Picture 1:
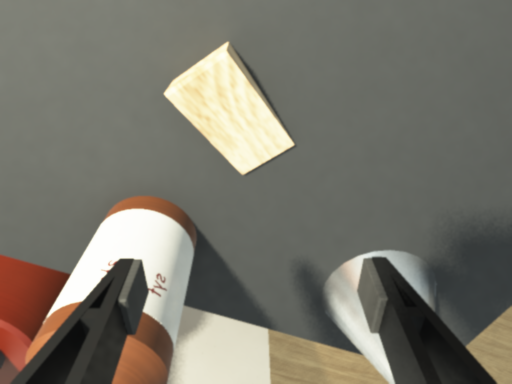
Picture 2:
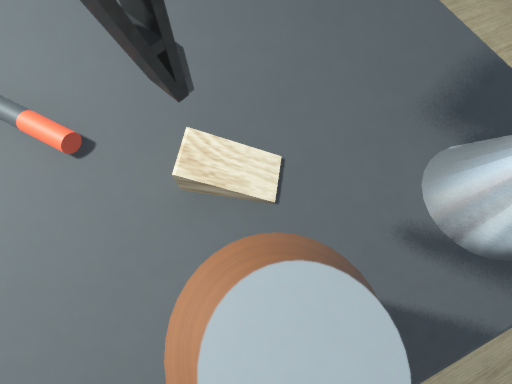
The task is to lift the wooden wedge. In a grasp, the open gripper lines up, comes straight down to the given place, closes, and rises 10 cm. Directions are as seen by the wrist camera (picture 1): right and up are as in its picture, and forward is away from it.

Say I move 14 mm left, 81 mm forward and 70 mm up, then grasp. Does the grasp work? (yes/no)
yes
